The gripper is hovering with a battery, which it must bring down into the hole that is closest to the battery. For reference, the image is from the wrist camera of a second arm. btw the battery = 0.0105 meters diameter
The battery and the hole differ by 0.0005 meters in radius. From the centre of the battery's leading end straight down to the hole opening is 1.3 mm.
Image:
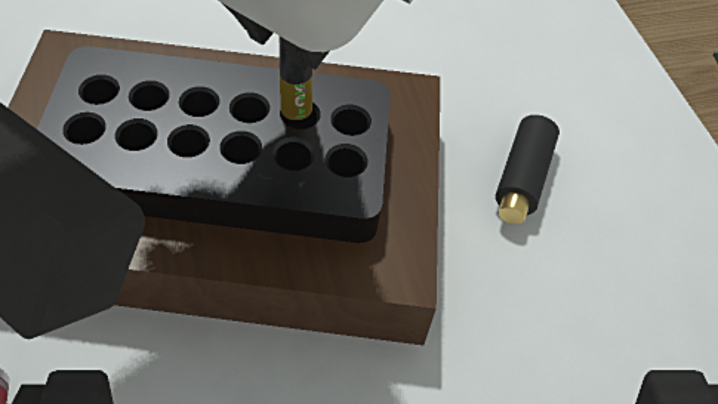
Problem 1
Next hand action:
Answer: Swing the battery's upper end 3 degrees right, pivoting on its tip. Move the battery 1.3 mm right and 0.9 mm closer to the camera. Then guide it straight in.
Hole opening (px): (300, 113)
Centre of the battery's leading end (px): (296, 108)
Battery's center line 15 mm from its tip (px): (296, 77)
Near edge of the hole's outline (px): (299, 126)
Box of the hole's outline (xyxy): [283, 100, 317, 126]
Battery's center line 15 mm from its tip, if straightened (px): (298, 78)
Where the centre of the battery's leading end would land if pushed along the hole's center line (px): (296, 111)
